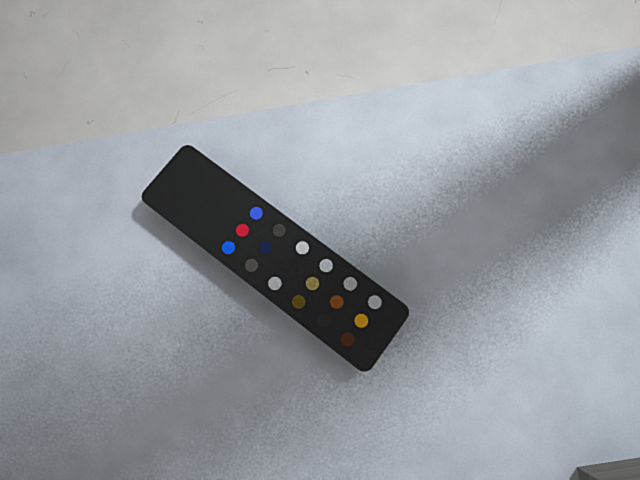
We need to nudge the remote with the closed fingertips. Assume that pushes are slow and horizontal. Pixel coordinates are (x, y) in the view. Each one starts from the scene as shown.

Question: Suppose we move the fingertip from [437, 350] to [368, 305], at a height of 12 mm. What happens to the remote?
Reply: It slides along with almost no turn.

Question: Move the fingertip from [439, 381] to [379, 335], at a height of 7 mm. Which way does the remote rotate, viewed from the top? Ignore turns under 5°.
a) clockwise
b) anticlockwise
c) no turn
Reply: c

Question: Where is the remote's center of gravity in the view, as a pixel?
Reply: [273, 254]

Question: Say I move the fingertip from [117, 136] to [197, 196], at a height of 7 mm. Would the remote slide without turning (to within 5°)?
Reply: Yes

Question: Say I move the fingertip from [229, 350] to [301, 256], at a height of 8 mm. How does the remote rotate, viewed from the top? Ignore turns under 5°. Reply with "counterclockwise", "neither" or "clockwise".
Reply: counterclockwise

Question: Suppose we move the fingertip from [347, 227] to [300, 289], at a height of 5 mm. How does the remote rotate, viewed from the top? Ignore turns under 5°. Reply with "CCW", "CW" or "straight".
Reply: CW

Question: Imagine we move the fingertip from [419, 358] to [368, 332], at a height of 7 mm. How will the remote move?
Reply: It slides along with almost no turn.

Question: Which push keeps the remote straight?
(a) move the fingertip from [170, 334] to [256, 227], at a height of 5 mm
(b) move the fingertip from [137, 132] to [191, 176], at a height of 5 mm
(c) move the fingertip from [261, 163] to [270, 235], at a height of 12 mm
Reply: (b)
